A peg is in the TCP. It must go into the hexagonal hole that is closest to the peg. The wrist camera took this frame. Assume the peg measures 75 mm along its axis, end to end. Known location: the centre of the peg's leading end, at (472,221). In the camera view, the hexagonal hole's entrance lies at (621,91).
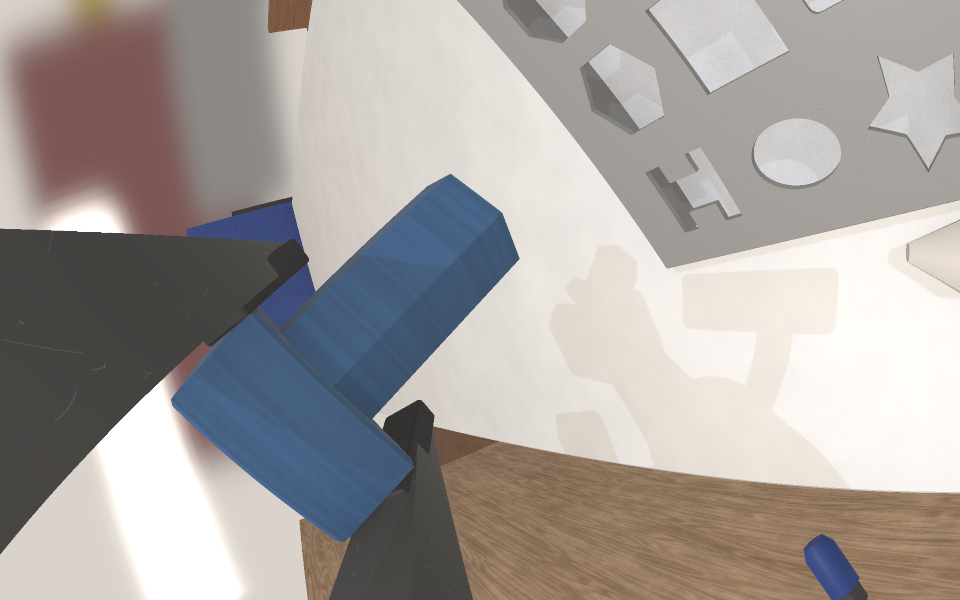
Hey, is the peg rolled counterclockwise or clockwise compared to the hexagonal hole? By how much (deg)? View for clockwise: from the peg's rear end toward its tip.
Clockwise, 8°
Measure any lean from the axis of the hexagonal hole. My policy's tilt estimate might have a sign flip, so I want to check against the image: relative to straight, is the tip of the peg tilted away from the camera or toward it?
The tip is tilted toward the camera.
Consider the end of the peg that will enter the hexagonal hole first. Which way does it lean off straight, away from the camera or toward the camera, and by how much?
Toward the camera, 3°
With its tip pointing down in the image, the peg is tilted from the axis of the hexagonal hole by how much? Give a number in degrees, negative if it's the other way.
-4
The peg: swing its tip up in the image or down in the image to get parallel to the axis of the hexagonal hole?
Down
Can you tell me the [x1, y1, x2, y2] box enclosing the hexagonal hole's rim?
[581, 46, 663, 133]
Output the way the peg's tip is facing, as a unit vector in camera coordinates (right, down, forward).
[0.65, -0.70, 0.31]
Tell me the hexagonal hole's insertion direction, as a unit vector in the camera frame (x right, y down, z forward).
[0.67, -0.64, 0.37]
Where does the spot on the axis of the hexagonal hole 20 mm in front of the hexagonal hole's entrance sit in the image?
(589,115)
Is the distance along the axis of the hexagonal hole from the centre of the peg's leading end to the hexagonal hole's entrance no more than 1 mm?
No
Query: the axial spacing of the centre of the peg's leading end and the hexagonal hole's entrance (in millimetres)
75.8 mm
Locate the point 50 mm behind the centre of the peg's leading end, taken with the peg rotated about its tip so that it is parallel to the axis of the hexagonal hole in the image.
(316,357)
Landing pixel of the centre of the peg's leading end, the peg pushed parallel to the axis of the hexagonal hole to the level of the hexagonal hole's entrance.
(624,96)
